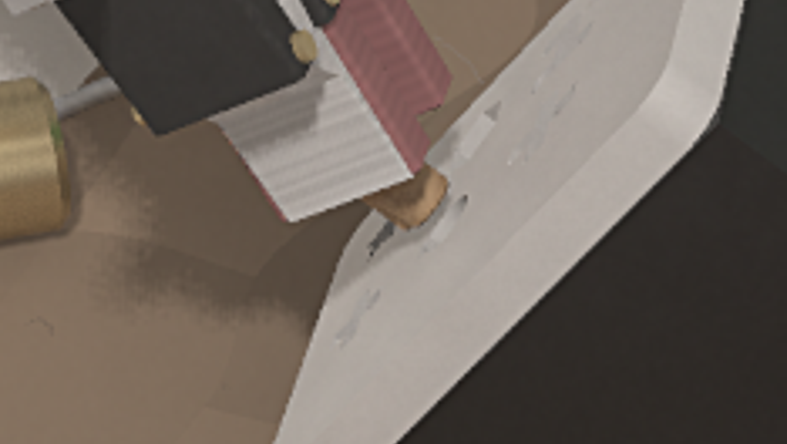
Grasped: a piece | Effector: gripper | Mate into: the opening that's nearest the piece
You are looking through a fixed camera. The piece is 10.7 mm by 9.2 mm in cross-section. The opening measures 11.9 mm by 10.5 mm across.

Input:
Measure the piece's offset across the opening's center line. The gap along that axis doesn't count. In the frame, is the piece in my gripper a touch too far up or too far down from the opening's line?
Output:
up
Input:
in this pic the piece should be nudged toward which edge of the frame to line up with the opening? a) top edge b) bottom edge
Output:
b
